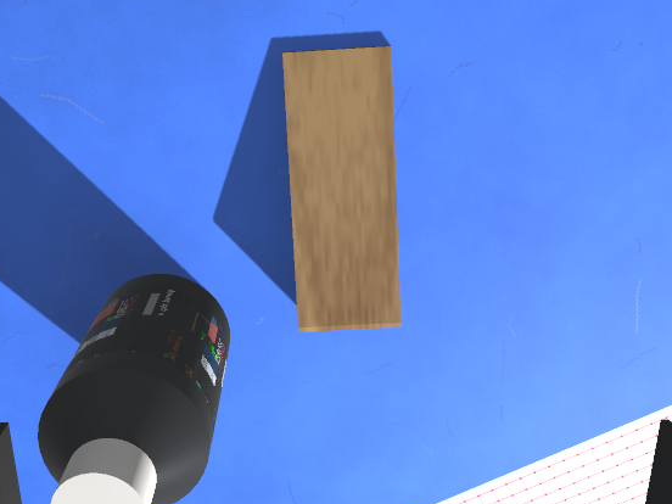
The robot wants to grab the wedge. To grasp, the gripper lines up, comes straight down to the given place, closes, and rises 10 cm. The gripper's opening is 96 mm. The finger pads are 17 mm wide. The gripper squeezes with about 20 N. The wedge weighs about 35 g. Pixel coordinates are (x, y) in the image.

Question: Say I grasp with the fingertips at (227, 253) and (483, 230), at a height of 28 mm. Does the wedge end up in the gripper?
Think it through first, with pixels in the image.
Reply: Way in: clear.
Between the pads: nothing. They close 10 mm short of it.
Answer: No.
